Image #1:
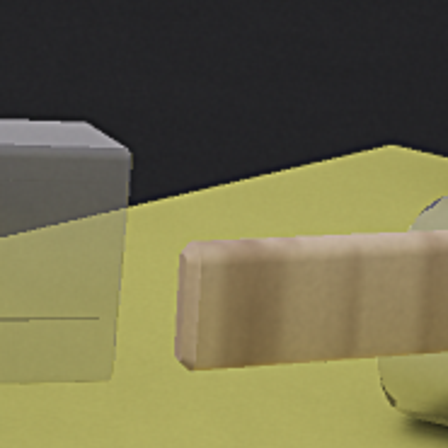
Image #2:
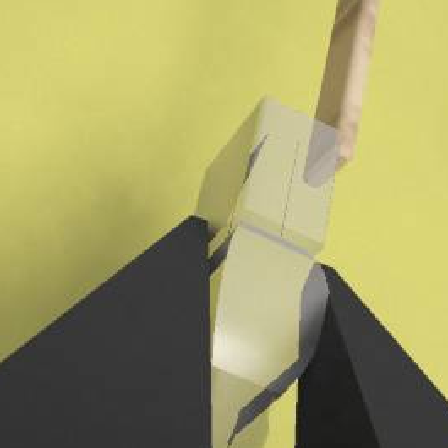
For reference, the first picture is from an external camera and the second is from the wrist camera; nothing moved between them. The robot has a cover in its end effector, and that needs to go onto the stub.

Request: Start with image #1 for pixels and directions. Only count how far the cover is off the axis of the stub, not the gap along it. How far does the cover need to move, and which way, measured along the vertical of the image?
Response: 5.0 mm toward the bottom
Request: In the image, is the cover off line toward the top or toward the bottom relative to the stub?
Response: Toward the top
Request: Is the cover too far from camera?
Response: Yes
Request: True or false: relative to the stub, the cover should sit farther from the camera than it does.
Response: False
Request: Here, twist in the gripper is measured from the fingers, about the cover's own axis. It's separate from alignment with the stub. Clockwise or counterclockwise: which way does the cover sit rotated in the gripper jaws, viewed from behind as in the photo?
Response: Clockwise
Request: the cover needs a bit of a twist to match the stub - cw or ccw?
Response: cw
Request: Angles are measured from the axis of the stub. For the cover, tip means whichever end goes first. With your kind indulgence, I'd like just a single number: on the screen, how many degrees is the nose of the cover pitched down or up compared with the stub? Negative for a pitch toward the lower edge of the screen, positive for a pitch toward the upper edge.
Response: -3°
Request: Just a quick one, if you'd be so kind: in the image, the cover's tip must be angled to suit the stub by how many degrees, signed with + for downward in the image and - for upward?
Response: -3°
